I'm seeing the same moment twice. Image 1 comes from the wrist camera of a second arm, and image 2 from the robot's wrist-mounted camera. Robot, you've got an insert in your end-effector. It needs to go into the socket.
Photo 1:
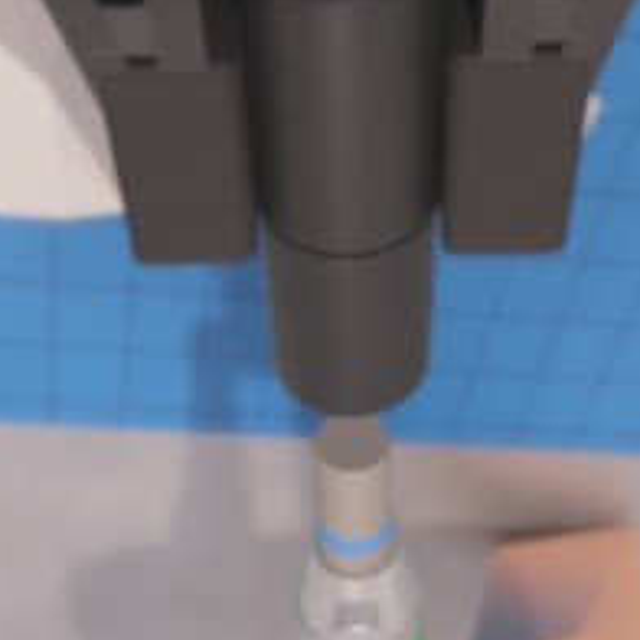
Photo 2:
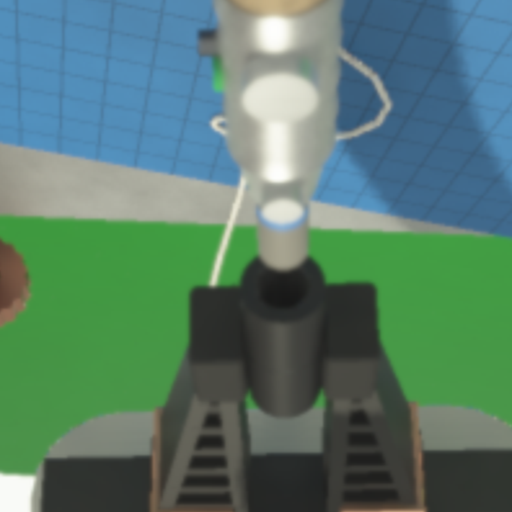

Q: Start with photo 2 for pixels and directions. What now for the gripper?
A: It's lined up and straight, so guide it straight in.
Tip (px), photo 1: (352, 441)
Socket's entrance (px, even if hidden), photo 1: (352, 353)
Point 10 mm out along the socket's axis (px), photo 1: (354, 436)
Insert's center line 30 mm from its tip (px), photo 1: (357, 625)
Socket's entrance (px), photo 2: (282, 285)
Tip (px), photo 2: (283, 248)
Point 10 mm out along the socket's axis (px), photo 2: (281, 248)
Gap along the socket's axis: 10.3 mm
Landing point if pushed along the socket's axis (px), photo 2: (284, 287)
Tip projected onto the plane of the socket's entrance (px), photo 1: (349, 357)
